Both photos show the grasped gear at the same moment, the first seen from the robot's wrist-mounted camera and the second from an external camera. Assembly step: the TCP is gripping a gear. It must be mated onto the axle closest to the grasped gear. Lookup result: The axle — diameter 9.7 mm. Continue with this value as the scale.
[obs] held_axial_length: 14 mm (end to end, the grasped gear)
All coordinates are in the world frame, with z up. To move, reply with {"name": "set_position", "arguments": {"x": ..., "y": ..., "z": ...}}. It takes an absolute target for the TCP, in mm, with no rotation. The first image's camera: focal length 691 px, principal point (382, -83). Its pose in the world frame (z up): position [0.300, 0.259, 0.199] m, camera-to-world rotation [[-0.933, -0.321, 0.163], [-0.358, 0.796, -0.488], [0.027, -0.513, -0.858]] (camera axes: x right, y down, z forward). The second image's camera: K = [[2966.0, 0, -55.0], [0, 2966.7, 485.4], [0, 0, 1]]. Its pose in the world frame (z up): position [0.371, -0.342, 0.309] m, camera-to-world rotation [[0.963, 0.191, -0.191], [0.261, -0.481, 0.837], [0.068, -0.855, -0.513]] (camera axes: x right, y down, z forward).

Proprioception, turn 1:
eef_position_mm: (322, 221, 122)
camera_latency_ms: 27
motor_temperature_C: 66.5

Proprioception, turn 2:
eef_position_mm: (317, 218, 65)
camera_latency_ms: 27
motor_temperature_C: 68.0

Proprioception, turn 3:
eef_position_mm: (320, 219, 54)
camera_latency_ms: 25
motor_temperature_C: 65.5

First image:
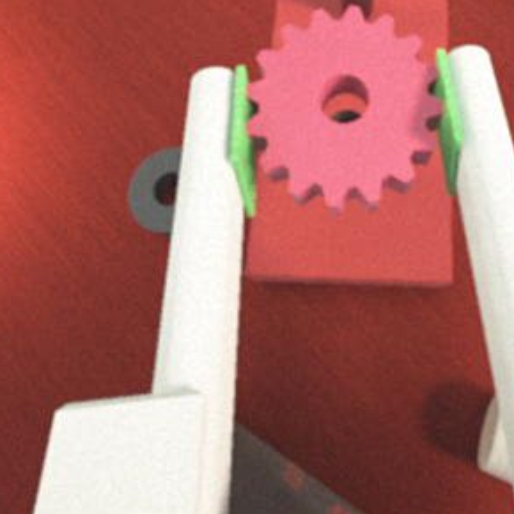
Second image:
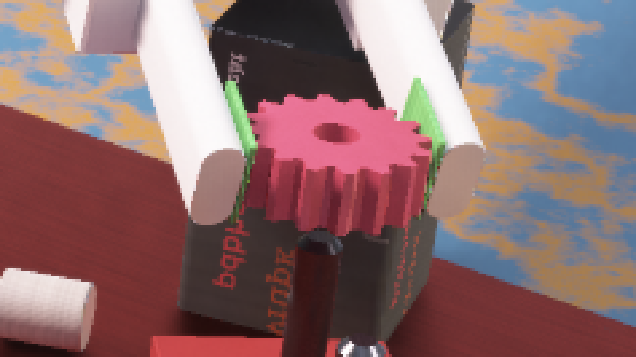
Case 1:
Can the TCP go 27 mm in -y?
{"name": "set_position", "arguments": {"x": 320, "y": 192, "z": 54}}
